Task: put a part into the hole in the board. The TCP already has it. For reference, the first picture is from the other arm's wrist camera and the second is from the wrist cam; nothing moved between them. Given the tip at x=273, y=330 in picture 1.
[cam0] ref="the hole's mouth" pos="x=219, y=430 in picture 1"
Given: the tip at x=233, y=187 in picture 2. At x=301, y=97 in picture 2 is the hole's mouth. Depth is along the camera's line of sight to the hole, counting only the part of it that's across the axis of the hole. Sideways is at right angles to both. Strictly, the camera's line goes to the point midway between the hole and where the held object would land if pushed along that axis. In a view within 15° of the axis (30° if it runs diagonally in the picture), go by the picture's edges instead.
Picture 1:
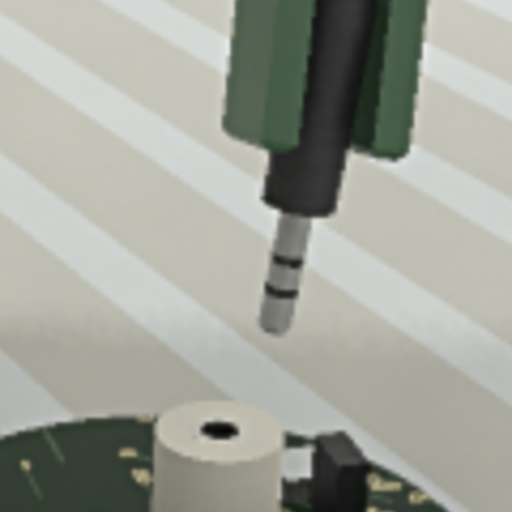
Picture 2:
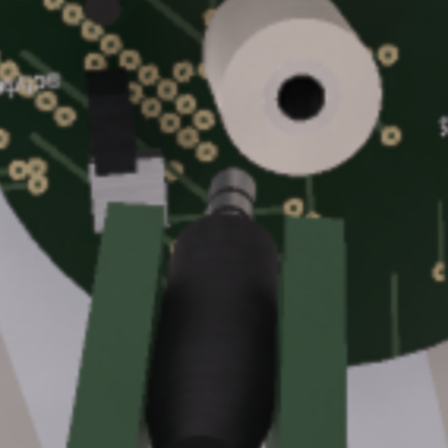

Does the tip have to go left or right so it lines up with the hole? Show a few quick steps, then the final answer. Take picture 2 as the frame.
Tip at x=233, y=187, hole at x=301, y=97
Gap along the axis ≈ 9.0 mm
Pushed straight in, it lands at x=221, y=151
Its miss has a component of 94.7 px left
Scale that way ≈ 12.1 px/mm
Offset = 94.7 / 12.1 = 7.8 mm
Final answer: Right
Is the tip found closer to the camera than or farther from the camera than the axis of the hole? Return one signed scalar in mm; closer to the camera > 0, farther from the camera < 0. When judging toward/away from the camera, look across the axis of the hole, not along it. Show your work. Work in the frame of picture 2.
Picture 2: tip at x=233, y=187, hole at x=301, y=97
Picture 1: tip at x=273, y=330, hole at x=219, y=430
Let g be the gap along the axis, d the offset away from picture 2's camera, and s the offset to the right in picture 2
s ≈ -7.8 mm
In picture 2 it looks 3.7 mm out along the axis: 0.32 g + 0.94 d + 0.08 s = 3.7
In picture 1 it looks 10.9 mm out along the axis: 0.88 g + 0.37 d - 0.3 s = 10.9
Solving: g = 9.1 mm, d = 1.5 mm
Final answer: -1.5
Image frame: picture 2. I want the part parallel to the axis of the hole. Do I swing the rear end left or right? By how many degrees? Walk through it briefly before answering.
Tip at x=233, y=187
30 mm back along its center line: x=213, y=372
If it were straight, that would be at x=286, y=348
The difference has a component of 77.7 px left
At about 16.15 px/mm, that's 77.7 / 16.15 = 4.8 mm
Its rear end leans asin(4.8 / 30) = 9° that way, so its tip points right
Final answer: 9° right
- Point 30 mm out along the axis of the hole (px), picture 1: x=233, y=164
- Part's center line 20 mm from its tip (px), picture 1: x=309, y=149
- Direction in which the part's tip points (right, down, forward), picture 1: [-0.13, 0.92, 0.36]
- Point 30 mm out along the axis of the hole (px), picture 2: x=368, y=225
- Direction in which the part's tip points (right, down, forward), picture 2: [0.12, -0.47, 0.87]
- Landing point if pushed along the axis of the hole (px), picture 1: x=268, y=405
